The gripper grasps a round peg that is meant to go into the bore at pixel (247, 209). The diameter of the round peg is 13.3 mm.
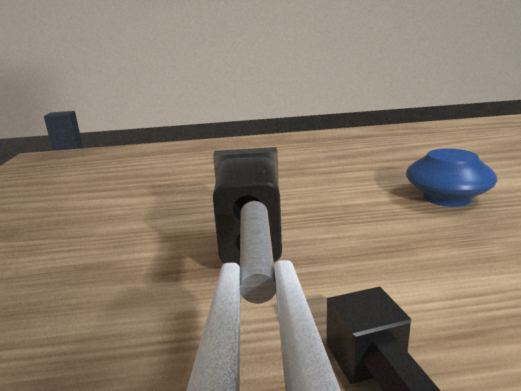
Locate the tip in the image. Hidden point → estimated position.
(254, 213)
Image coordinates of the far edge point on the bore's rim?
(247, 222)
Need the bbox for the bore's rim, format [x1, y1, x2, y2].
[232, 195, 262, 222]
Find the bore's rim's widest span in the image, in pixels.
30
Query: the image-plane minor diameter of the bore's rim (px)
27
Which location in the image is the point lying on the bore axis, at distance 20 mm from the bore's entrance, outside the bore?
(247, 224)
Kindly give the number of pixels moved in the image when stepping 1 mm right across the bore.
1.8
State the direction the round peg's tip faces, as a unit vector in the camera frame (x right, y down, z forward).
[-0.04, -0.43, 0.90]
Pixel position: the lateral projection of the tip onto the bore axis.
(247, 229)
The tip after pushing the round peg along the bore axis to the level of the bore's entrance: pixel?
(253, 194)
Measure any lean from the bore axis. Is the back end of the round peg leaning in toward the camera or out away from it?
away
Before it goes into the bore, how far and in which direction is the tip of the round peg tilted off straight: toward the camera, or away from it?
4° toward the camera
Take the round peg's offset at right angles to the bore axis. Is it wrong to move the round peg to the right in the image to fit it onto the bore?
Yes
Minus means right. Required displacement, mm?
3.4 mm
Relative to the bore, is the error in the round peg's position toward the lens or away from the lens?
Toward the lens
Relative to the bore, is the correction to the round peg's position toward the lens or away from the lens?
Away from the lens
